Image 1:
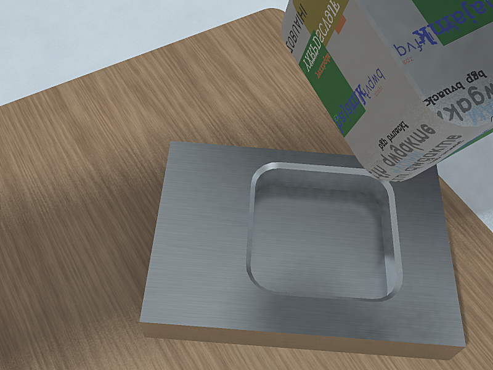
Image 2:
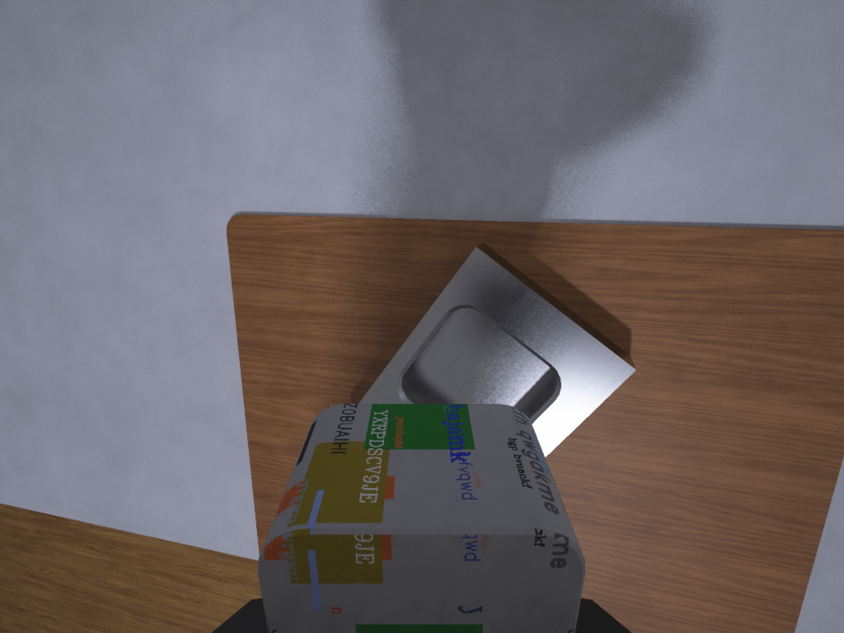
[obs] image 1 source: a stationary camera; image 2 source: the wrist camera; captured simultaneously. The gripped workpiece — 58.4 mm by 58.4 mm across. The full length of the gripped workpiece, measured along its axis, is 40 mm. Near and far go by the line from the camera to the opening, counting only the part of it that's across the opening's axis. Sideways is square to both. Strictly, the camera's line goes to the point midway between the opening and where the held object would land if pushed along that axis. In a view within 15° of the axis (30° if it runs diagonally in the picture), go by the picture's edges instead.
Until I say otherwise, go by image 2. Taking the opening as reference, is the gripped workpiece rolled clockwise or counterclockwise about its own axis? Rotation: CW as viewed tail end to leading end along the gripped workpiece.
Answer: counterclockwise

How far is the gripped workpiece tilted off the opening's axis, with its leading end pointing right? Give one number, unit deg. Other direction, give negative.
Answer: -18

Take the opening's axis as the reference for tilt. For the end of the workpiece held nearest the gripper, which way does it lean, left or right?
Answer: right

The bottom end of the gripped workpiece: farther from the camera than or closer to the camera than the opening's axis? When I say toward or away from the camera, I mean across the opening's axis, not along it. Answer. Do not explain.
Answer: closer

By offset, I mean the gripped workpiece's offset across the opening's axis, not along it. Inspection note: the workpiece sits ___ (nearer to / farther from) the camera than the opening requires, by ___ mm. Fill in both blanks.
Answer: Nearer to, 8.4 mm
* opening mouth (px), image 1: (323, 226)
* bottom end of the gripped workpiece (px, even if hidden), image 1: (407, 60)
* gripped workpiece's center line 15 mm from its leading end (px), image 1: (430, 31)
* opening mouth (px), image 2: (474, 385)
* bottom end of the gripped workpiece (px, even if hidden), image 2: (421, 494)
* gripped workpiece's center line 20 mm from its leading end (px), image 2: (421, 556)
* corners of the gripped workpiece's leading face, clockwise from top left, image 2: (308, 404), (534, 404), (517, 570), (325, 570)
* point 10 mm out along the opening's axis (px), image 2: (470, 394)
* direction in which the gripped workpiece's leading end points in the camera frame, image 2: [0.00, -0.35, 0.94]
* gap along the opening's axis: 93.4 mm
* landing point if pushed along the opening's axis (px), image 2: (480, 370)
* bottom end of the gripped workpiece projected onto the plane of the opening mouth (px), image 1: (342, 222)
